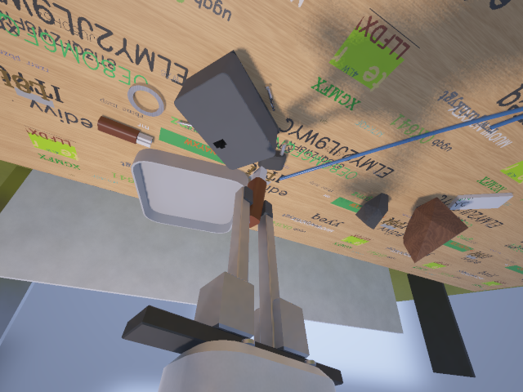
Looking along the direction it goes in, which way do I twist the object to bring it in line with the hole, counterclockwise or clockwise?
Twist it 20° clockwise.

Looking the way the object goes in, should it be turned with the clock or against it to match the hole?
With it

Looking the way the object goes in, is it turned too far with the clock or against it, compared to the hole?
Against it

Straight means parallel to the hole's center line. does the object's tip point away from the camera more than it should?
yes

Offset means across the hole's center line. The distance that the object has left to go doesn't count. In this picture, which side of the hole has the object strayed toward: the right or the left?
It has strayed toward the right.

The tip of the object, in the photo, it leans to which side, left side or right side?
right

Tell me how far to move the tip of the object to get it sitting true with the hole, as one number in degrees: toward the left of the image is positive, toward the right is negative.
4°
